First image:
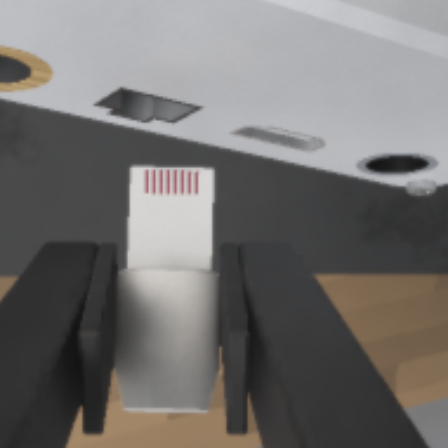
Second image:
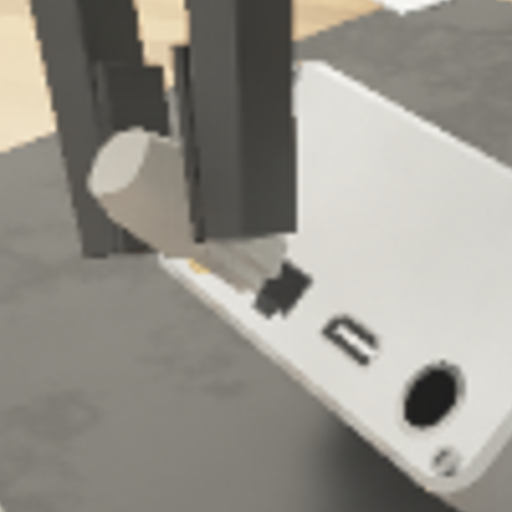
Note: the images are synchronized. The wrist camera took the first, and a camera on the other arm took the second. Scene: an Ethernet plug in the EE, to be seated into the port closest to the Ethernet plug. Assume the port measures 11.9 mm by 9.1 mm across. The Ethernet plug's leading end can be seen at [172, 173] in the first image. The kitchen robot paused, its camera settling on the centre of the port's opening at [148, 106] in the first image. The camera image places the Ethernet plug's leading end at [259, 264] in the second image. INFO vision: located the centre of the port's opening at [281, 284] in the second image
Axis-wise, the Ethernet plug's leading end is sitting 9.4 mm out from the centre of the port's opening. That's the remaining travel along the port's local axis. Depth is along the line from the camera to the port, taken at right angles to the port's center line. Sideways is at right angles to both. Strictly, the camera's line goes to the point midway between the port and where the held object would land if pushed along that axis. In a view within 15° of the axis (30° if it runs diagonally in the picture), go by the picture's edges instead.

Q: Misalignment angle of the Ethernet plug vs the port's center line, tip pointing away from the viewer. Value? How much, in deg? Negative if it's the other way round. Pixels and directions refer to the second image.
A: 0
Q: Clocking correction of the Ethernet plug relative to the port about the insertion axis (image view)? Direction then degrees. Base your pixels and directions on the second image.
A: CW 32 deg
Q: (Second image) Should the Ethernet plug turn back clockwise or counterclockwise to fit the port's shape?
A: clockwise
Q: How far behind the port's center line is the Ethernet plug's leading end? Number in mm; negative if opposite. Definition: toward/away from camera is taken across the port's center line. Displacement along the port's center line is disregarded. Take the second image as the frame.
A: -4
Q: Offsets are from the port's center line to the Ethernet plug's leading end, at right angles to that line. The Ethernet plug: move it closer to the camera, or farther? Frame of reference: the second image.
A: Farther
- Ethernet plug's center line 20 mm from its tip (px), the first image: [168, 311]
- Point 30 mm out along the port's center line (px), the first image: [141, 313]
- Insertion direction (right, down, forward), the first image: [0.03, -0.99, 0.15]
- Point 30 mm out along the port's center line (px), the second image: [164, 199]
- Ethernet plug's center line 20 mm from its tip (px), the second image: [179, 206]
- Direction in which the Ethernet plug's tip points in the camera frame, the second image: [0.55, 0.44, 0.71]
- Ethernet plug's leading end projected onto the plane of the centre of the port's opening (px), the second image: [294, 290]
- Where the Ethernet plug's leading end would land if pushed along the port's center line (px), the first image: [174, 110]
